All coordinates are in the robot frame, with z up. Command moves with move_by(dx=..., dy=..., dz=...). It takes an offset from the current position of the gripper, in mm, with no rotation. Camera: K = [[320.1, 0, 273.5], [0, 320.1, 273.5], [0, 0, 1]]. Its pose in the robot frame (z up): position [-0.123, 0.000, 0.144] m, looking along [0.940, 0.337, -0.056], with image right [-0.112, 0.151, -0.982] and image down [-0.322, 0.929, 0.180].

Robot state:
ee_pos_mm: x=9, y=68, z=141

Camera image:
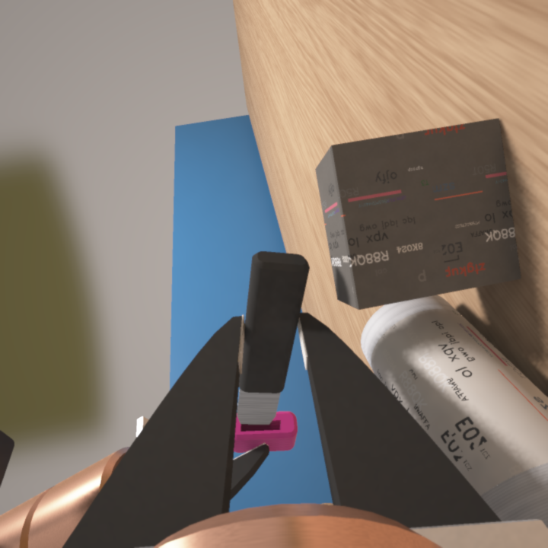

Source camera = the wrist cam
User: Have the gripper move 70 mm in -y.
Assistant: move_by(dx=0, dy=-70, dz=0)
